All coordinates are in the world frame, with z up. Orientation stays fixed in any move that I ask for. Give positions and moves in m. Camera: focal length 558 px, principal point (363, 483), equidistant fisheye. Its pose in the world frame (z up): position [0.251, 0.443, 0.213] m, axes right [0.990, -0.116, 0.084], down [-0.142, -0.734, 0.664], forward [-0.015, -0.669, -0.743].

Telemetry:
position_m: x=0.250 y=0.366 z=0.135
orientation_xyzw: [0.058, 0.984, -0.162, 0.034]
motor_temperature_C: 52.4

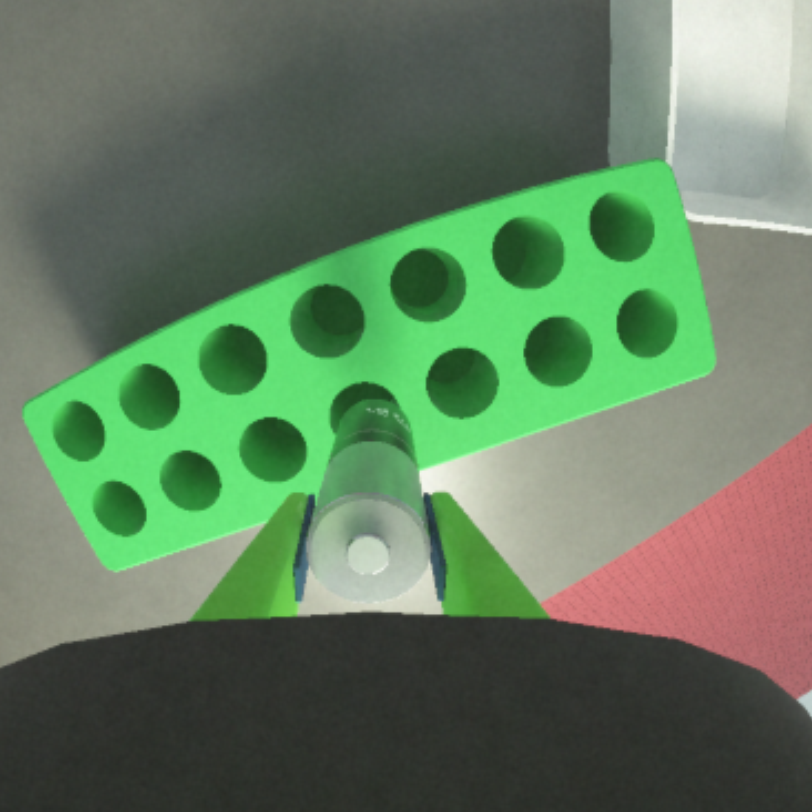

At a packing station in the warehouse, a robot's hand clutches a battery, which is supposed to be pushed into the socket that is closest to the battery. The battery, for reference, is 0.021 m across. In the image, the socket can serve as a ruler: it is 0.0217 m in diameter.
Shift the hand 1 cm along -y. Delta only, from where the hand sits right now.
x=0.000 y=-0.010 z=0.000

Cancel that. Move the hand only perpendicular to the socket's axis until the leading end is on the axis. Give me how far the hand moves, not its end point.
x=-0.003 y=0.002 z=-0.001
